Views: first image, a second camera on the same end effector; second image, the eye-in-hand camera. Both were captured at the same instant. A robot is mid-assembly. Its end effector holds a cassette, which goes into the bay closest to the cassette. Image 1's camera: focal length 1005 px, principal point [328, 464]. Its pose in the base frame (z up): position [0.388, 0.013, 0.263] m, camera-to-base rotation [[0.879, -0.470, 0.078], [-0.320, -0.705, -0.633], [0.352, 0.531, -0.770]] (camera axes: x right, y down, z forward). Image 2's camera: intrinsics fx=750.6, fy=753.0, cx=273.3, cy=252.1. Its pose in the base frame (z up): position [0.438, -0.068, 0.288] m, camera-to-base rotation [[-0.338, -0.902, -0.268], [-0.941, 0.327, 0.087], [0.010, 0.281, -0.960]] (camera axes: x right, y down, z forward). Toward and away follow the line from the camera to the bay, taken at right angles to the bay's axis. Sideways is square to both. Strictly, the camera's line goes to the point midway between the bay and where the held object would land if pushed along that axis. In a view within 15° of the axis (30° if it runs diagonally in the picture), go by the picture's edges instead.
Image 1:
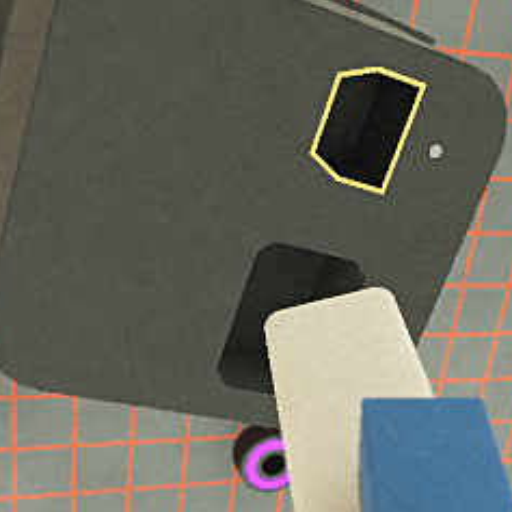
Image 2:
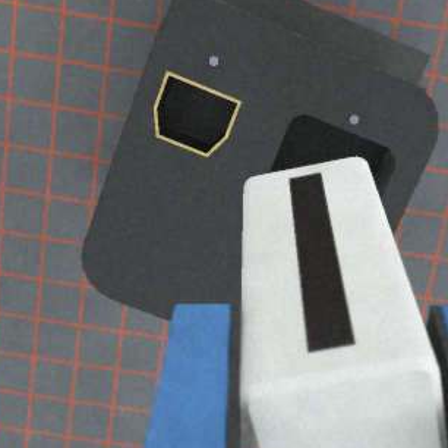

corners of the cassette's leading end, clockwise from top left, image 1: [269, 316], [383, 288], [408, 419], [303, 444]

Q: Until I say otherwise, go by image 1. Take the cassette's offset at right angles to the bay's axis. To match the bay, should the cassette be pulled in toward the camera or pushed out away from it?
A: Pushed out

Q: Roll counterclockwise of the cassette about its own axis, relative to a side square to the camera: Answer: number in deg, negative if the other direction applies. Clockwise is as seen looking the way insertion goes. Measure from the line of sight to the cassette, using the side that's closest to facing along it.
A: -2
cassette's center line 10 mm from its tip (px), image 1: [352, 409]
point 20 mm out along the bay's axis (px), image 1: [335, 383]
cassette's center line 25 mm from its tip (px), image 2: [322, 276]
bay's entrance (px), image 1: [291, 325]
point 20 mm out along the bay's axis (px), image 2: [339, 191]

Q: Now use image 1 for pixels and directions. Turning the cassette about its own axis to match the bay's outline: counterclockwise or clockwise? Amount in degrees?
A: 34 degrees clockwise

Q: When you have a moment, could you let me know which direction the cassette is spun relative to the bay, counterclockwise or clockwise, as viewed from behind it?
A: Counterclockwise
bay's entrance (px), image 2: [331, 173]
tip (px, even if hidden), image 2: [311, 206]
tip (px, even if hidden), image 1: [341, 370]
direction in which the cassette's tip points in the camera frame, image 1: [-0.13, -0.58, 0.81]
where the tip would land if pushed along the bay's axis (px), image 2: [304, 180]
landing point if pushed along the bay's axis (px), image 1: [281, 293]

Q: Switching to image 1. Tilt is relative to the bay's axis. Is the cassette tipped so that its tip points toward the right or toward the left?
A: Its tip points toward the right.

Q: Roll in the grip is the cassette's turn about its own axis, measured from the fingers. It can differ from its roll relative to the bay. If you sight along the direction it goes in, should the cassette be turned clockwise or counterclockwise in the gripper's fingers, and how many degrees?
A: Clockwise, 12 degrees

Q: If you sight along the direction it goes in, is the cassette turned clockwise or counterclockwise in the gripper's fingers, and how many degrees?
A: Counterclockwise, 12 degrees
